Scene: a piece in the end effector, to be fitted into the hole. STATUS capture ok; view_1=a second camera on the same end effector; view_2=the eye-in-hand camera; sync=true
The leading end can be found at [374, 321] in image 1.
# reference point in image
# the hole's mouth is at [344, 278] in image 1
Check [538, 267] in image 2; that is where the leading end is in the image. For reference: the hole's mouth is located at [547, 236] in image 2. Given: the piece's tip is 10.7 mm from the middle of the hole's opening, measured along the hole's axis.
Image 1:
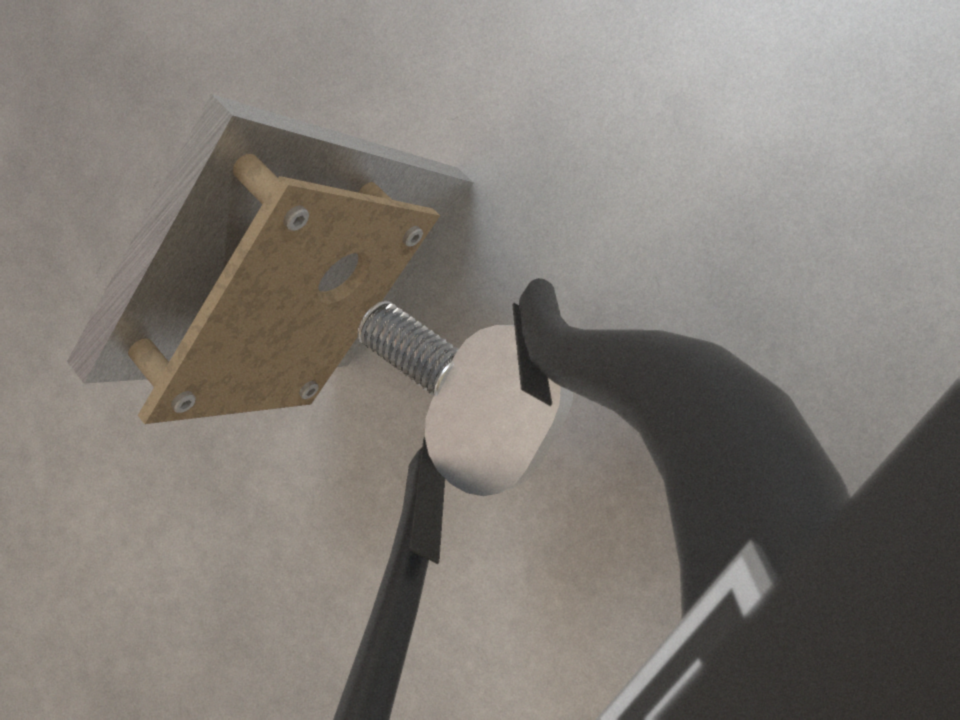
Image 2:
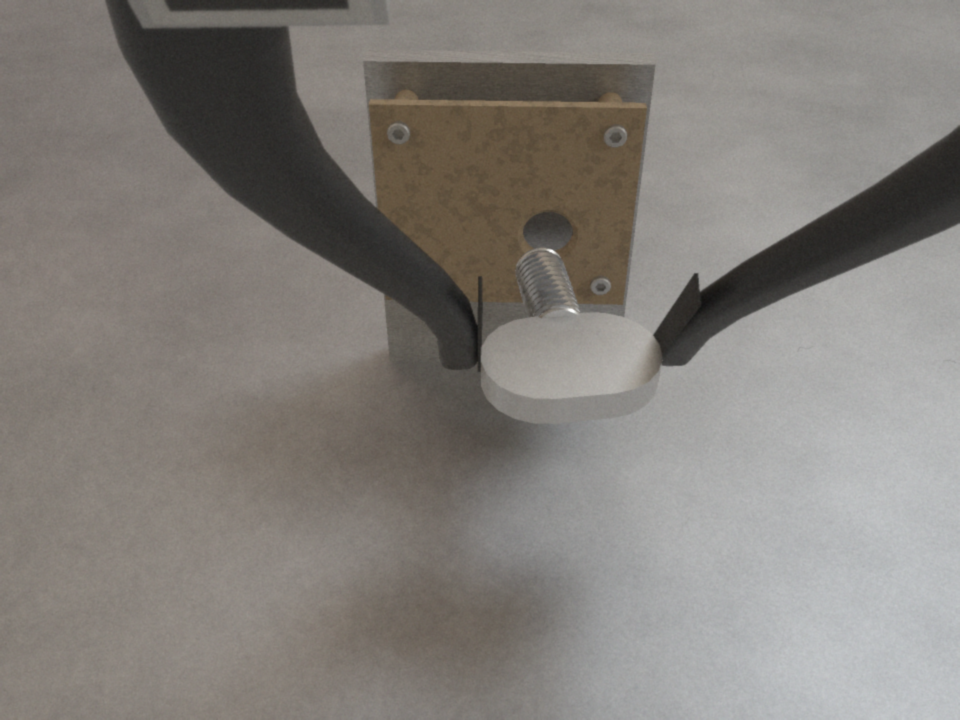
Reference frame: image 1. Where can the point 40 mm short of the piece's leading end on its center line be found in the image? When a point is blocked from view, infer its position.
[537, 438]
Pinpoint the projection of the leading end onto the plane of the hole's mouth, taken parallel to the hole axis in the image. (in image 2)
[538, 238]
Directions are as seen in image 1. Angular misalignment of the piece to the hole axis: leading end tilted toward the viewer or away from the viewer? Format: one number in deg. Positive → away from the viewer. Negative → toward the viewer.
+3
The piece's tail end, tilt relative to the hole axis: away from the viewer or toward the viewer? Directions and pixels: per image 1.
Toward
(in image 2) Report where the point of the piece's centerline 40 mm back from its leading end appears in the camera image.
[581, 401]
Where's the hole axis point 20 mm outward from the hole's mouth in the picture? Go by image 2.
[549, 291]
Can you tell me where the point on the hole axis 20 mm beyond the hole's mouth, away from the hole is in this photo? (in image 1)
[409, 345]
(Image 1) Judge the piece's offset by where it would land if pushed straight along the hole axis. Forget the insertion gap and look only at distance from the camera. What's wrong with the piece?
Too far from the camera.
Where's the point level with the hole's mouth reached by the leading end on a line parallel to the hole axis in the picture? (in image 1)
[340, 286]
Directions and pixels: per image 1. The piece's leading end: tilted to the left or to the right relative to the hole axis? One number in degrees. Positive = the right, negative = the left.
-9
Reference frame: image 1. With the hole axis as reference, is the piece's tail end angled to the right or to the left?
Right
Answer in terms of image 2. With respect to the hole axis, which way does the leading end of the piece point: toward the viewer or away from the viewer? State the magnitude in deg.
Toward, 1 degree
